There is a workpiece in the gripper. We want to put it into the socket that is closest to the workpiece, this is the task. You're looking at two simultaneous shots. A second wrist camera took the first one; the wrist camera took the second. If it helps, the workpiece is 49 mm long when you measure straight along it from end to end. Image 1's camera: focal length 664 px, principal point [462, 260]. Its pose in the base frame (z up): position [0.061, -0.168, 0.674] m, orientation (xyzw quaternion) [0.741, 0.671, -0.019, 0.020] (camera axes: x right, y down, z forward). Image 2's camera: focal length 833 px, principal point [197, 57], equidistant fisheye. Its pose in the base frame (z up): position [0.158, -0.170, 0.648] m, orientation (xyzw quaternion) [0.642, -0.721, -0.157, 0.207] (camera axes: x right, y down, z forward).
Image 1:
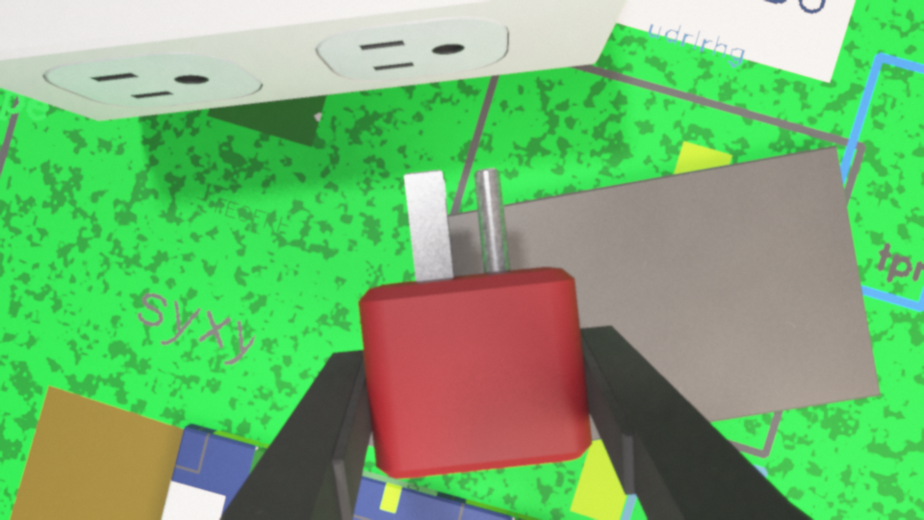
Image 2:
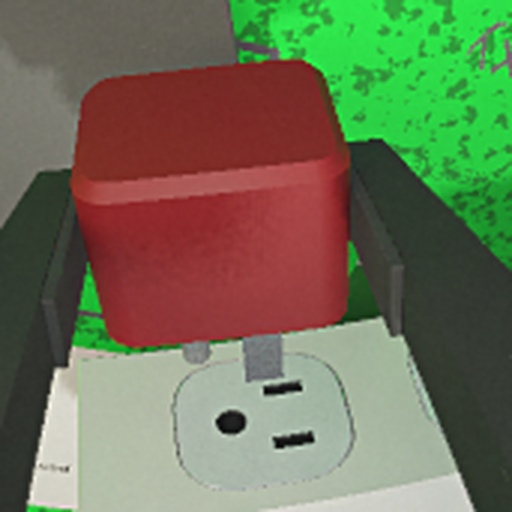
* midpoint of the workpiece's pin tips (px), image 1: [453, 173]
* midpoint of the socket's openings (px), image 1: [416, 53]
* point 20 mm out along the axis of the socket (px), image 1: [427, 162]
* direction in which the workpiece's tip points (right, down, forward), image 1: [-0.11, -0.99, 0.00]
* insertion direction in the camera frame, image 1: [-0.10, -1.00, 0.00]
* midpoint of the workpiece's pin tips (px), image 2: [231, 352]
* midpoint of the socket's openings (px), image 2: [261, 417]
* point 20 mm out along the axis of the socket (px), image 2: [257, 353]
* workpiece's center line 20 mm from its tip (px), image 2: [222, 271]
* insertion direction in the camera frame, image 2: [0.09, 0.86, 0.50]
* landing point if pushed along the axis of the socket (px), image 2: [238, 426]
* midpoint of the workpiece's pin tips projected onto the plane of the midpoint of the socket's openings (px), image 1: [441, 48]

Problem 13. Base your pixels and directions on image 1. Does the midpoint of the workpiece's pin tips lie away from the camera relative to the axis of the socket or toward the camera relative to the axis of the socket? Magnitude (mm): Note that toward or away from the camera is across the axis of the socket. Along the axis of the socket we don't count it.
1 mm toward

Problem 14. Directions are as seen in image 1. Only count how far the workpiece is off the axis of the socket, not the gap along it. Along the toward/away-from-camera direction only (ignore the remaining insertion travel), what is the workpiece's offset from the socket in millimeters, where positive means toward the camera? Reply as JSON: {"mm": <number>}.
{"mm": 1}

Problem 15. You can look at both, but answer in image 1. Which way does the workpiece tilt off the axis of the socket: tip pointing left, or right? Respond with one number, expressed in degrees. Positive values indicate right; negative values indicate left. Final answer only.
-0.4

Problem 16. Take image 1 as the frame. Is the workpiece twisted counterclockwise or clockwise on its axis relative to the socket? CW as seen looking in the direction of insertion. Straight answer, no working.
clockwise

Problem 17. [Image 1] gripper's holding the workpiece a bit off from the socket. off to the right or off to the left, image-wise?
to the right

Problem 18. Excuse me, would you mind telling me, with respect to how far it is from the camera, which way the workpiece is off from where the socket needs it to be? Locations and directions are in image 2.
Too near the camera

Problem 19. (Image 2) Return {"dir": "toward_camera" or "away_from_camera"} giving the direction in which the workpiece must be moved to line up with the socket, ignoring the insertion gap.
{"dir": "away_from_camera"}
